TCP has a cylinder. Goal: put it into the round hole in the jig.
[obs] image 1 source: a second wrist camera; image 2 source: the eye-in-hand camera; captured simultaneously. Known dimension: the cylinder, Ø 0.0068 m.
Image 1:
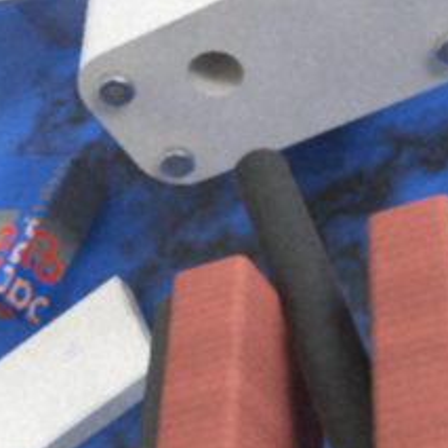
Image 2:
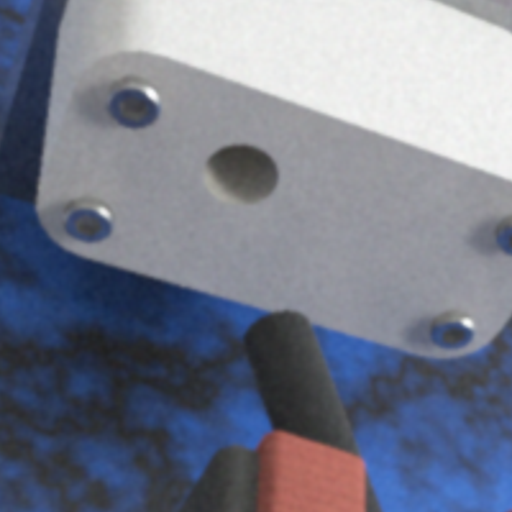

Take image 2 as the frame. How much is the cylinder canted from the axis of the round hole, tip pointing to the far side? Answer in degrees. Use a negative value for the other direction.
-4
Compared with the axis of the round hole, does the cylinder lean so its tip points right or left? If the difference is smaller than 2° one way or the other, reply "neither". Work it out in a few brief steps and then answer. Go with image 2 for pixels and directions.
Tip at (277, 335)
10 mm back along its center line: (306, 416)
If it were straight, that would be at (279, 414)
The difference has a component of 26.8 px right
At about 11.05 px/mm, that's 26.8 / 11.05 = 2.4 mm
Its rear end leans asin(2.4 / 10) = 14° that way, so its tip points left
Answer: left
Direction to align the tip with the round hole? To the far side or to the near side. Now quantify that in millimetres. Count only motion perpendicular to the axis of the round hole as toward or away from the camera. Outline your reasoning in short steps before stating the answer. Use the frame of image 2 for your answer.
Image 2: tip at (277, 335), round hole at (241, 175)
Image 1: tip at (260, 171), round hole at (215, 73)
Let g be the gap along the axis, d the offset away from image 2's camera, and s the offset to the right in image 2
s ≈ 3.2 mm
In image 2 it looks 14.6 mm out along the axis: 0.62 g + 0.79 d - 0.01 s = 14.6
In image 1 it looks 5.6 mm across the axis (right is positive): 0.8 d + 0.6 s = 5.6
Solving: g = 17.7 mm, d = 4.6 mm
Answer: near side, 4.6 mm
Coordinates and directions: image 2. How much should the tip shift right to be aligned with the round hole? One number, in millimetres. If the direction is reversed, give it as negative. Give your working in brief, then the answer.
Tip at (277, 335), round hole at (241, 175)
Gap along the axis ≈ 17.9 mm
Pushed straight in, it lands at (273, 211)
Its miss has a component of 31.3 px right
Scale that way ≈ 9.9 px/mm
Offset = 31.3 / 9.9 = 3.2 mm
Answer: -3.2
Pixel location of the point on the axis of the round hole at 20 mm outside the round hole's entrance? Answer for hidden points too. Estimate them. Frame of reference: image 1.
(214, 181)
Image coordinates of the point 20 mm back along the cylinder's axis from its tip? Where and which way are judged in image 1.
(301, 277)
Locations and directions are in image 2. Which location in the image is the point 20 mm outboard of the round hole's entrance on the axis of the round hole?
(242, 316)
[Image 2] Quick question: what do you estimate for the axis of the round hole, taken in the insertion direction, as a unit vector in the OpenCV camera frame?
[-0.06, -0.79, 0.60]
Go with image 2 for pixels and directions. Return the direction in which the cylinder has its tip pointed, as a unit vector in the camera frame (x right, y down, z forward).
[-0.30, -0.81, 0.51]
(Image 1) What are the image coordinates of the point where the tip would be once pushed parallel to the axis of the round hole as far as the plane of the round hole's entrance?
(257, 76)
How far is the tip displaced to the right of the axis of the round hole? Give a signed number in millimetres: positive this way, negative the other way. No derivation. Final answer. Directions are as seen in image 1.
+5.6
